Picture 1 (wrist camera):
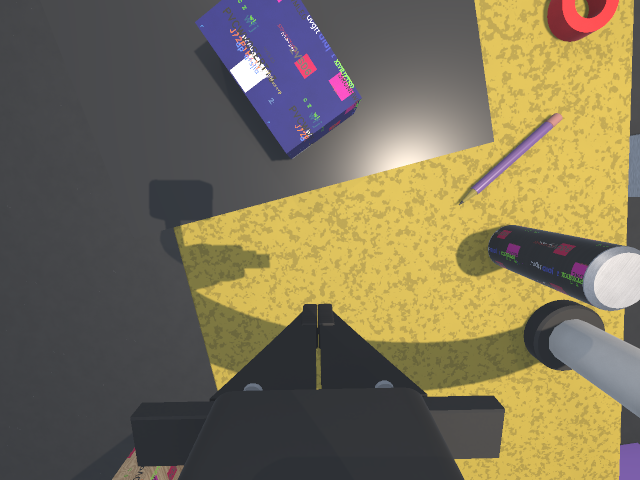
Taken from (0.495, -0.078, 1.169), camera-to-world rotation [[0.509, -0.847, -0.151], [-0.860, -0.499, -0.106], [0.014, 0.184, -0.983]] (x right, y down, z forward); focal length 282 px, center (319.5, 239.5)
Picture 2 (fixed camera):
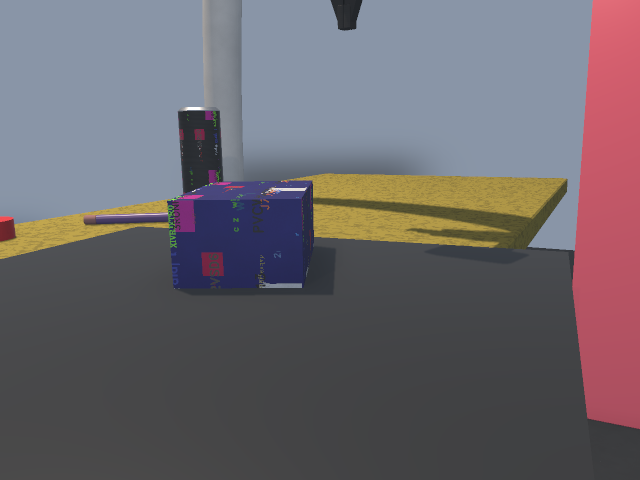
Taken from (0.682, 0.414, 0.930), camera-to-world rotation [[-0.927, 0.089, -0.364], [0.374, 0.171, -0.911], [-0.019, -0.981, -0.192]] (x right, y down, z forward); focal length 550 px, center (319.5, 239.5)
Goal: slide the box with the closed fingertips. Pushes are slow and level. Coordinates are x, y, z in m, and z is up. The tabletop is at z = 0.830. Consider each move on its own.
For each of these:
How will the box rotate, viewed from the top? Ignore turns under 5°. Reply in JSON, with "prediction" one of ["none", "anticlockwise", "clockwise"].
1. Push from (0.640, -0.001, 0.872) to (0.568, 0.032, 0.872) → {"prediction": "anticlockwise"}
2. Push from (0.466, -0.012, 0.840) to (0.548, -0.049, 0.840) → {"prediction": "anticlockwise"}
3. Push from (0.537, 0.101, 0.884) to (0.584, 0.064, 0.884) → {"prediction": "clockwise"}
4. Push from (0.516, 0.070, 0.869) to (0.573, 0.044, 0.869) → {"prediction": "clockwise"}
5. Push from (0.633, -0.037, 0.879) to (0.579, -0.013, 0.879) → {"prediction": "clockwise"}
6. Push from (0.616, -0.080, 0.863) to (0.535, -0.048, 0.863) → {"prediction": "clockwise"}
